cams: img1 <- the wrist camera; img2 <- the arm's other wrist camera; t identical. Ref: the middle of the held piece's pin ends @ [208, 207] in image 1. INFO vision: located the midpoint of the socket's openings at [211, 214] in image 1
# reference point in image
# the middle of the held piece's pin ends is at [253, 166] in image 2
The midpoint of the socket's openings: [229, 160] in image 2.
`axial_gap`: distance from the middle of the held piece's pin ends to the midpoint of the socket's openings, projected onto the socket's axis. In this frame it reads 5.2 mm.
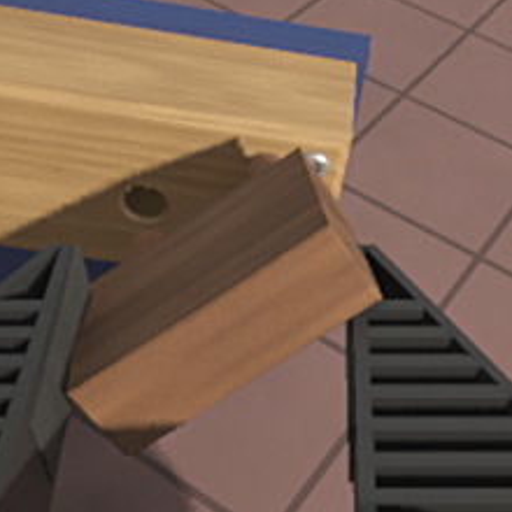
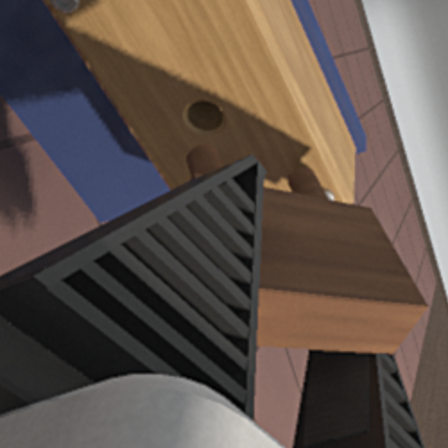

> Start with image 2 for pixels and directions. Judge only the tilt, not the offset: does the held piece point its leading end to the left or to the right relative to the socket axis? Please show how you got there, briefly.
Leading end at [253, 166]
30 mm back along its center line: [296, 264]
If it were straight, that would be at [233, 268]
The difference has a component of 60.9 px to the right
At about 5.45 px/mm, that's 60.9 / 5.45 = 11.2 mm
Its rear end leans asin(11.2 / 30) = 22° that way, so its leading end points to the left
Answer: Left

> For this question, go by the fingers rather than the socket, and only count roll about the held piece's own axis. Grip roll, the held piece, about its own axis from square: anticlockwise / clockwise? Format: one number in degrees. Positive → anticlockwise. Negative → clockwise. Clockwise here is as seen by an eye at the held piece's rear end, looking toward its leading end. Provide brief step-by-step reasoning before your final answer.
Across its leading end, its midline runs from [187, 152] to [312, 179]
Square in the fingers, that would run from [213, 123] to [287, 204]
So it's rolled about 32° anticlockwise
Answer: 32

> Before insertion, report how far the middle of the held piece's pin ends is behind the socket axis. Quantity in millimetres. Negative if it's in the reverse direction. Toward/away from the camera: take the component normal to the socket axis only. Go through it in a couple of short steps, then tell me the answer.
Image 2: leading end at [253, 166], socket at [229, 160]
Image 1: leading end at [208, 207], socket at [211, 214]
Let g be the gap along the axis, d the offset away from image 2's camera, and s the offset to the right in image 2
s ≈ 5.3 mm
In image 2 it looks 0.2 mm out along the axis: 0.63 g + 0.77 d - 0.02 s = 0.2
In image 1 it looks -0.7 mm across the axis (right is positive): 0.86 d + 0.51 s = -0.7
Solving: g = 5.3 mm, d = -4.0 mm
Answer: -4.0

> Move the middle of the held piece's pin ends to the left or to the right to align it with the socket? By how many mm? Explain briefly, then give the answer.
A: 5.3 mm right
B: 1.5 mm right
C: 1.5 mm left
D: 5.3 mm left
Leading end at [253, 166], socket at [229, 160]
Gap along the axis ≈ 5.2 mm
Pushed straight in, it lands at [256, 152]
Its miss has a component of 24.5 px to the right
Scale that way ≈ 4.63 px/mm
Offset = 24.5 / 4.63 = 5.3 mm
Answer: D

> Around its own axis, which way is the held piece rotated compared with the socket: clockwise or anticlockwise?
Anticlockwise
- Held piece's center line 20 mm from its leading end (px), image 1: [215, 260]
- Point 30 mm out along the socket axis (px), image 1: [184, 345]
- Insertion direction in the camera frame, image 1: [0.05, -0.66, 0.75]
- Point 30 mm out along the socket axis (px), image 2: [206, 257]
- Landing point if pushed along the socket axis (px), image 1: [213, 187]
